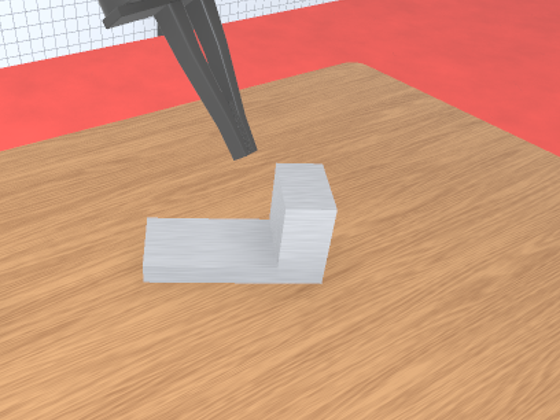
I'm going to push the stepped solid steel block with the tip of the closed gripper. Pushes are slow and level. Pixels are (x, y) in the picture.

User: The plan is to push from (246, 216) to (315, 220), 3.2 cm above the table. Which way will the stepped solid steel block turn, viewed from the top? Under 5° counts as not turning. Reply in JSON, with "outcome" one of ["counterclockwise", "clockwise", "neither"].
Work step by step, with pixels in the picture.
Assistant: In the picture, it goes mostly right.
The center of mass is at (263, 233). Projected to the push's height, it's at (264, 218).
The push's line passes through the center of mass.
Pushing right, through the center of mass, slides it with almost no turn.
Answer: {"outcome": "neither"}
